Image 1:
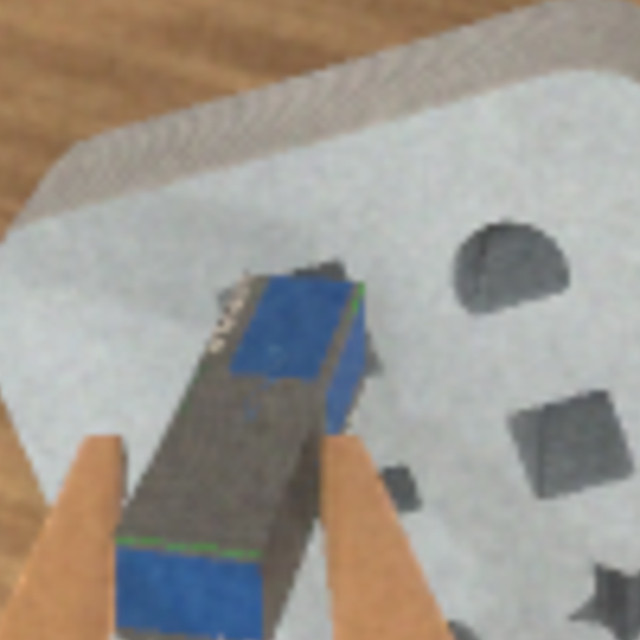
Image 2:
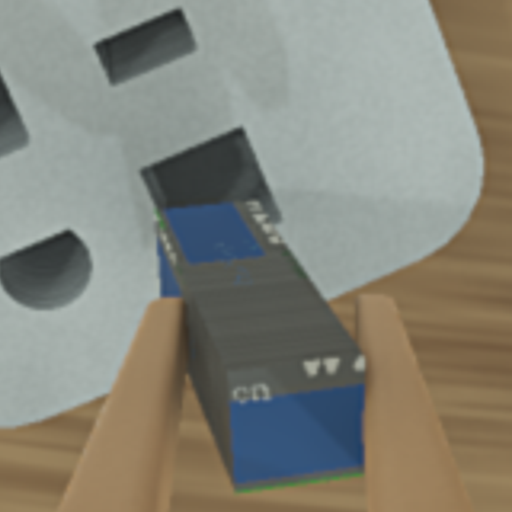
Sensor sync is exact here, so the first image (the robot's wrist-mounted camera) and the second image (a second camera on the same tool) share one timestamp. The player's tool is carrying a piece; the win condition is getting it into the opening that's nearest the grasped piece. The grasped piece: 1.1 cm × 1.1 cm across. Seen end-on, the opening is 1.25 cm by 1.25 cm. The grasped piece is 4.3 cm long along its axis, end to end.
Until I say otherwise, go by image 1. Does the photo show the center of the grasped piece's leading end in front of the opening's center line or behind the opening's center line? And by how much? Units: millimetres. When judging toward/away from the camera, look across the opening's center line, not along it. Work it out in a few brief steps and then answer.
Image 1: tip at (303, 331), opening at (299, 333)
Image 2: tip at (208, 253), opening at (212, 196)
Let g be the gap along the axis, d the offset away from image 1's camera, and s the offset to the right in image 1
s ≈ 0.3 mm
In image 1 it looks -0.3 mm out along the axis: 0.45 g + 0.89 d = -0.3
In image 2 it looks 5.8 mm out along the axis: 0.37 g - 0.8 d - 0.48 s = 5.8
Solving: g = 7.3 mm, d = -4.0 mm
Final answer: in front, 4.0 mm
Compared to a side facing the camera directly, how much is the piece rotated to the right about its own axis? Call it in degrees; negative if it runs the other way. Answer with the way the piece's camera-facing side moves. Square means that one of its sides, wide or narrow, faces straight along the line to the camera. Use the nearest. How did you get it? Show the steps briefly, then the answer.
Across its tip, its midline runs from (243, 325) to (364, 336)
Square to the camera, that would run from (246, 308) to (361, 353)
So it's rolled about 20° to the left
Final answer: -20
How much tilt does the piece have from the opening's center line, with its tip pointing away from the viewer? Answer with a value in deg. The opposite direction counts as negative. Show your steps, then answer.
If it were straight, the piece would be seen about 27° from end-on
It's seen about 31° from end-on
Its tail end leans 31 - 27 = 4° away from the viewer, so its tip points toward the viewer
Final answer: -4
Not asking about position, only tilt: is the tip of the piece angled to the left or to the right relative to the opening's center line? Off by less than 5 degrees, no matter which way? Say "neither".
neither
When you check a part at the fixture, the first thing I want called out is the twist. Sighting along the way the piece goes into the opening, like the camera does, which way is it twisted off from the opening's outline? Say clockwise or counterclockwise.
clockwise
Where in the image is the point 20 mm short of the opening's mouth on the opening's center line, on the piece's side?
(265, 431)
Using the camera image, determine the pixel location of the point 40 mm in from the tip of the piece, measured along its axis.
(197, 581)
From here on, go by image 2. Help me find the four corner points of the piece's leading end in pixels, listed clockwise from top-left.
(154, 210), (256, 200), (261, 295), (161, 306)
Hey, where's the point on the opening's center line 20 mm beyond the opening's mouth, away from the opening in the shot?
(236, 266)
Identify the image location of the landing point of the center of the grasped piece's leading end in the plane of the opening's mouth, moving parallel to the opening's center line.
(200, 228)
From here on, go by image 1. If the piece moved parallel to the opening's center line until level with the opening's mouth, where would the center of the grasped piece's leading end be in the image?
(315, 297)
